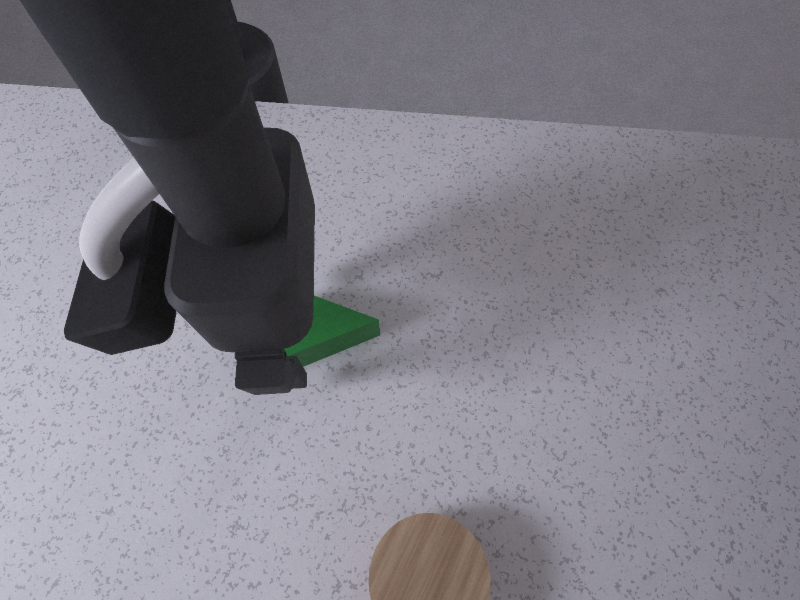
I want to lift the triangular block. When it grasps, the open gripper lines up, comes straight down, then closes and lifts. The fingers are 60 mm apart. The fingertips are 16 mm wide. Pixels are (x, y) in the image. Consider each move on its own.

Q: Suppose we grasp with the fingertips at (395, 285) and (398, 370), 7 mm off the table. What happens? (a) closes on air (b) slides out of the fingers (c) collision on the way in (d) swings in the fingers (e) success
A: a

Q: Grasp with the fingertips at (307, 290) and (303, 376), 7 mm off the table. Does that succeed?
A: Yes.

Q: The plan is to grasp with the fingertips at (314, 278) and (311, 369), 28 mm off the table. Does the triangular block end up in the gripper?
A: No

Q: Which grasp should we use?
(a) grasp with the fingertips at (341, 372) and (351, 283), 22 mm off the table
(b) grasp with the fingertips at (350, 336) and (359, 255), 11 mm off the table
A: (a)

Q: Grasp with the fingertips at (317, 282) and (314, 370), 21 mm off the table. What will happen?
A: It's held firmly, and lifts cleanly.

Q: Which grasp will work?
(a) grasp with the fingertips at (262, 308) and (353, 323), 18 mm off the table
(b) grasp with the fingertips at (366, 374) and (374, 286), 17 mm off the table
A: (b)
